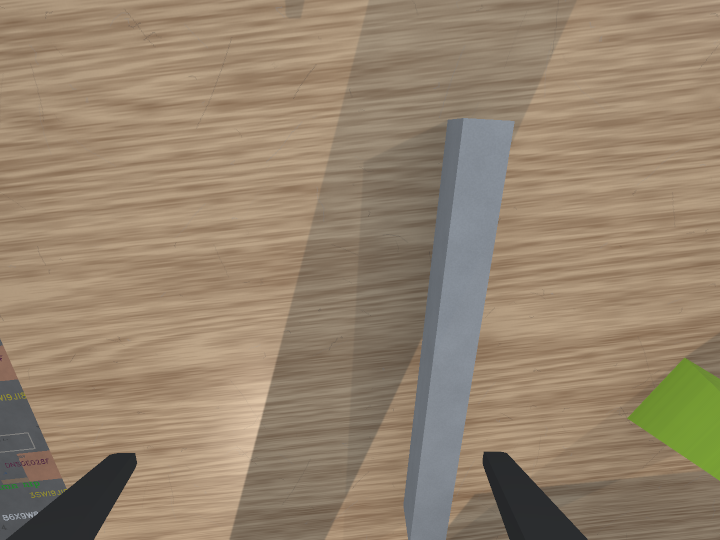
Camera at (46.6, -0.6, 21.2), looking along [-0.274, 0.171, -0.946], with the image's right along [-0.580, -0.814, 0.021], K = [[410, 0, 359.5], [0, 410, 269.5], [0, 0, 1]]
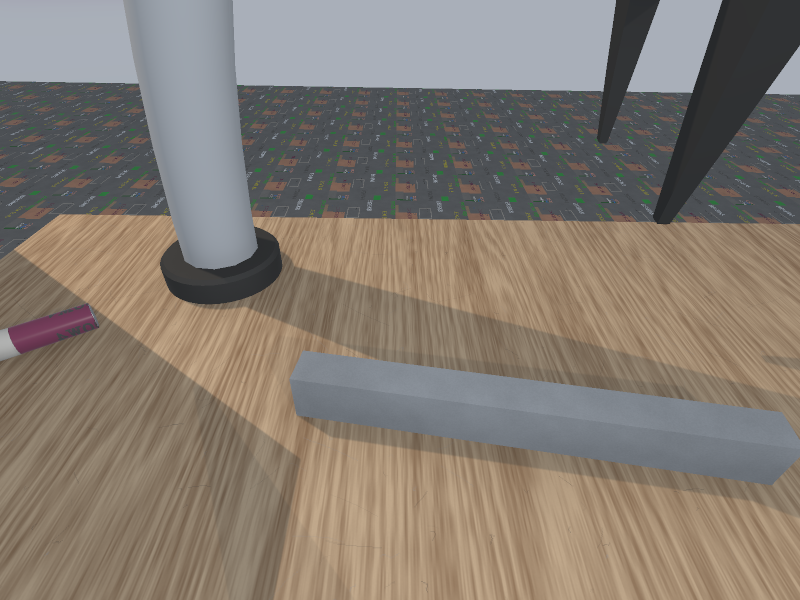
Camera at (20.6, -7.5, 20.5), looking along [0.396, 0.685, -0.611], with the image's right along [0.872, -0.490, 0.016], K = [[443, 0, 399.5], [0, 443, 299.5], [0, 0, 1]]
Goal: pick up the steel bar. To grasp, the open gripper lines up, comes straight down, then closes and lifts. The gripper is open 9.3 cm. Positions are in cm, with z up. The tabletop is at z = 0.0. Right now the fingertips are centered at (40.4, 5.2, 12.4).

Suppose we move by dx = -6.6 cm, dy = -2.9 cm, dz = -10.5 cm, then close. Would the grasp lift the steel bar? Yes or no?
Yes
